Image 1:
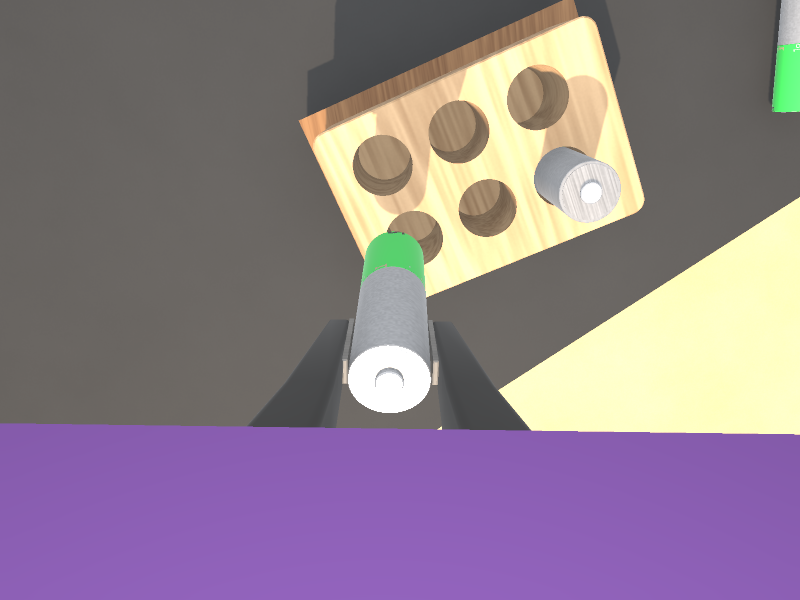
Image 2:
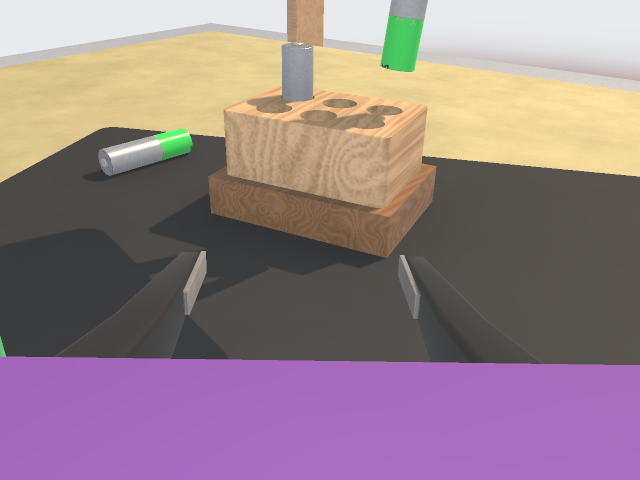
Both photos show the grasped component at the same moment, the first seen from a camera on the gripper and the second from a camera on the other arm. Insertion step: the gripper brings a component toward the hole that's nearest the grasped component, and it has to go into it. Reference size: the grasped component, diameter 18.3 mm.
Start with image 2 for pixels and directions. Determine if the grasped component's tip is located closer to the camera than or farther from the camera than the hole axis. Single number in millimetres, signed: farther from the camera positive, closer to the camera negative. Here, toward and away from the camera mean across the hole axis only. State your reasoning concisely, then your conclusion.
Image 2: leading end at (397, 68), hole at (384, 110)
Image 1: leading end at (394, 258), hole at (414, 239)
Let g be the gap along the axis, d the offset away from image 2's camera, and s the offset to the right in image 2
s ≈ 5.1 mm
In image 2 it looks 21.6 mm out along the axis: 0.96 g + 0.27 d = 21.6
In image 1 it looks 5.1 mm out along the axis: 0.25 g + 0.79 d + 0.56 s = 5.1
Solving: g = 23.8 mm, d = -4.7 mm
Answer: -4.7
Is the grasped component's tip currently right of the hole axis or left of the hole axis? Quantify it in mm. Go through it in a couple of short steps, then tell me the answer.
Leading end at (397, 68), hole at (384, 110)
Gap along the axis ≈ 23.8 mm
Pushed straight in, it lands at (393, 113)
Its miss has a component of 9.3 px right
Scale that way ≈ 1.82 px/mm
Offset = 9.3 / 1.82 = 5.1 mm
Answer: Right, 5.1 mm
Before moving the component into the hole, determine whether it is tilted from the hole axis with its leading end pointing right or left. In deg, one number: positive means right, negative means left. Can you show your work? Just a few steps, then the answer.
Leading end at (397, 68)
30 mm back along its center line: (408, 8)
If it were straight, that would be at (402, 8)
The difference has a component of 6.2 px right
At about 1.99 px/mm, that's 6.2 / 1.99 = 3.1 mm
Its back end leans asin(3.1 / 30) = 6° that way, so its leading end points left
Answer: -6
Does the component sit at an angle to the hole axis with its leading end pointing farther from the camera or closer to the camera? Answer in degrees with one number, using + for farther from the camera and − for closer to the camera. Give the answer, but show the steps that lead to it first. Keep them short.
If it were straight, the component would be seen about 78° from end-on
It's seen about 83° from end-on
Its back end leans 83 - 78 = 5° farther from the camera, so its leading end points closer to the camera
Answer: -5
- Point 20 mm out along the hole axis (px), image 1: (416, 254)
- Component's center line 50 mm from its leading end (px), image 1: (390, 343)
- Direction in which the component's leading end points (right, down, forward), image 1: [0.00, -0.48, 0.88]
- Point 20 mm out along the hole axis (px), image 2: (387, 73)
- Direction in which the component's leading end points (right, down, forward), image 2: [-0.13, 0.90, 0.41]
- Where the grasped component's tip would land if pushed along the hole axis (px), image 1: (394, 238)
